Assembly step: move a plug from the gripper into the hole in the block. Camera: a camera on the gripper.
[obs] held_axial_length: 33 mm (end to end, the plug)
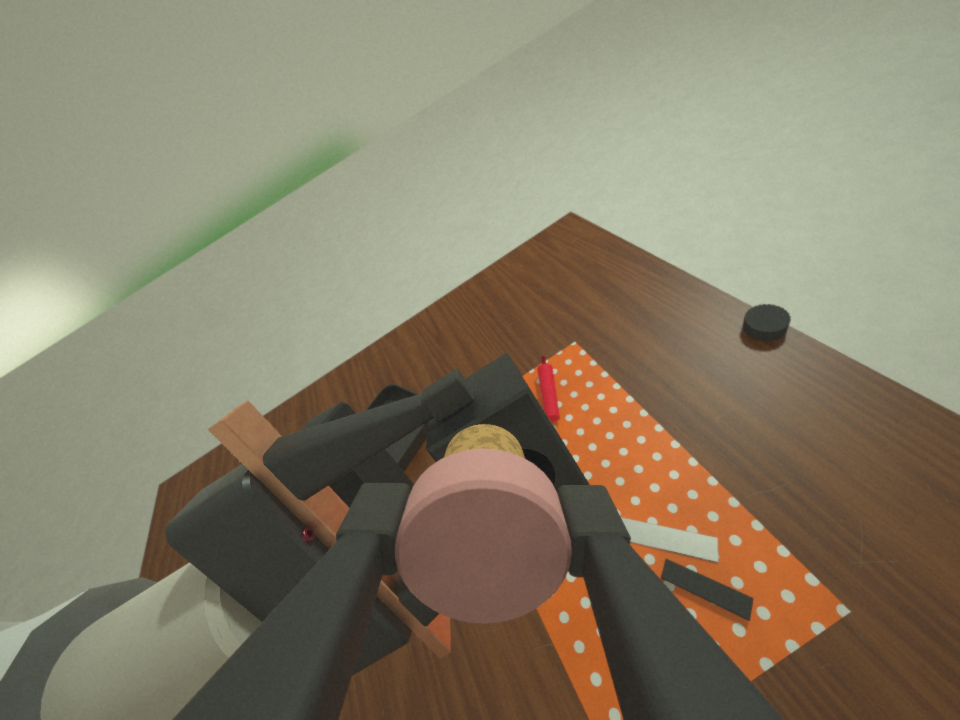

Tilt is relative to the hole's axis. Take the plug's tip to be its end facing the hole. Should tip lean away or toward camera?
toward
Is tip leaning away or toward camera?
away
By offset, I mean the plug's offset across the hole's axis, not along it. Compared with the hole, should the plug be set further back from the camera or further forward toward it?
Further back
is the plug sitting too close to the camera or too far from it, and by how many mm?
too close to the camera, 21.8 mm
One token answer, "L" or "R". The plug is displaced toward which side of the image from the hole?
L
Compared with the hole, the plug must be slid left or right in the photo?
Right
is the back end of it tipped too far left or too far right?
left
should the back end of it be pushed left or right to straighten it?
right
